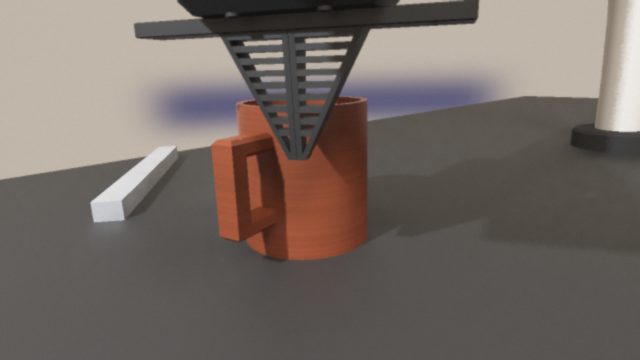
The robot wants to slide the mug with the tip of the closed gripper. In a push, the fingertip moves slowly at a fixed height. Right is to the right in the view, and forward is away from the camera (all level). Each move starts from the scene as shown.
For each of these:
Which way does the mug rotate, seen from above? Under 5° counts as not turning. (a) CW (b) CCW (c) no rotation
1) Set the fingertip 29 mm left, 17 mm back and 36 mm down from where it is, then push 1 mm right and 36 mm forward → a
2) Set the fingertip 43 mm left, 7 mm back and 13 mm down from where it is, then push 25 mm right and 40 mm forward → c
